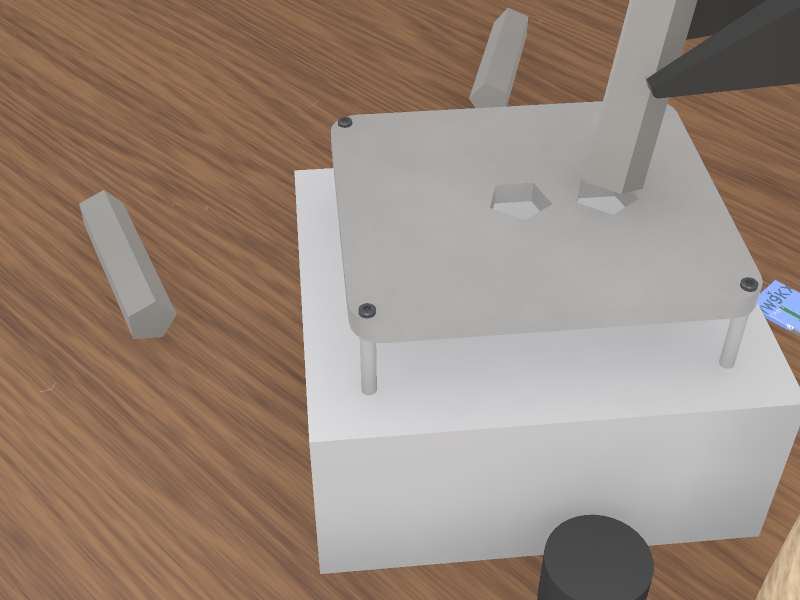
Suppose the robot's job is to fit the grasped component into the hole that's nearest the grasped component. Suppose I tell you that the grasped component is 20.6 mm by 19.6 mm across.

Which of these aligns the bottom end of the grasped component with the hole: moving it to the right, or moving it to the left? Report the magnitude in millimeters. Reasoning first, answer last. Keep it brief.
Leading end at (610, 181), hole at (605, 194)
Gap along the axis ≈ 4.7 mm
Pushed straight in, it lands at (608, 192)
Its miss has a component of 2.9 px to the right
Scale that way ≈ 3.01 px/mm
Offset = 2.9 / 3.01 = 1.0 mm
=> 1.0 mm left
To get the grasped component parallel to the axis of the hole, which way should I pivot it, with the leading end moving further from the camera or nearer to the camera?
further
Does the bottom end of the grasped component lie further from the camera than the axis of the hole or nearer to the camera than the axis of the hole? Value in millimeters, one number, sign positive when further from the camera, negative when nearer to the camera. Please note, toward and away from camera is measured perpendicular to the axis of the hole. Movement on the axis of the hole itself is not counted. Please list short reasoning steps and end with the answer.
Leading end at (610, 181), hole at (605, 194)
Gap along the axis ≈ 4.7 mm
Pushed straight in, it lands at (608, 192)
Its miss has a component of 1.9 px further from the camera
Scale that way ≈ 1.78 px/mm
Offset = 1.9 / 1.78 = 1.1 mm
=> 1.1
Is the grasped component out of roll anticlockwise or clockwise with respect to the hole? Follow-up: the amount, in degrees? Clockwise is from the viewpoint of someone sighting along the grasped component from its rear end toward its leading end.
2 degrees anticlockwise
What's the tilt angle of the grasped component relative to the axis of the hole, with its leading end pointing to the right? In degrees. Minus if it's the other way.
-6
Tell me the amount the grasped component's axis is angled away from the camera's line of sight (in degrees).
72
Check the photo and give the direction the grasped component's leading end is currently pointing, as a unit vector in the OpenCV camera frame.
[-0.17, 0.88, 0.44]
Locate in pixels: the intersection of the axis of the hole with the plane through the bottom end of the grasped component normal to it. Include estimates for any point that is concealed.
(607, 183)
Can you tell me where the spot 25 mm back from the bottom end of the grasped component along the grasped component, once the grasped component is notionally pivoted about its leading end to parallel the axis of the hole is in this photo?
(620, 118)
